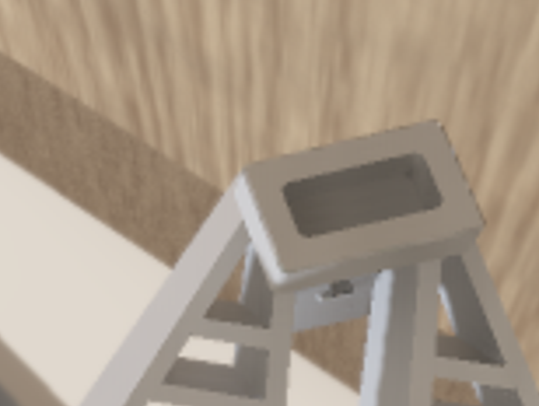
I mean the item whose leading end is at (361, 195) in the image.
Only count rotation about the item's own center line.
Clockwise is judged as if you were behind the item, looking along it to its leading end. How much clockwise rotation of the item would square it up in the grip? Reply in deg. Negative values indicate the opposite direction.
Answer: -21.6
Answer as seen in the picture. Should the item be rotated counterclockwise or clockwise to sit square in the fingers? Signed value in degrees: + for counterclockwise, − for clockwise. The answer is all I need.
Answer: -21.6
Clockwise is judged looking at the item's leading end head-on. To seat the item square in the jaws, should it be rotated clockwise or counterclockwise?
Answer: clockwise
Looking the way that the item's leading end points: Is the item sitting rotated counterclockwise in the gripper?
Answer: no
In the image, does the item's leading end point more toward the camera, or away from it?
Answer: toward
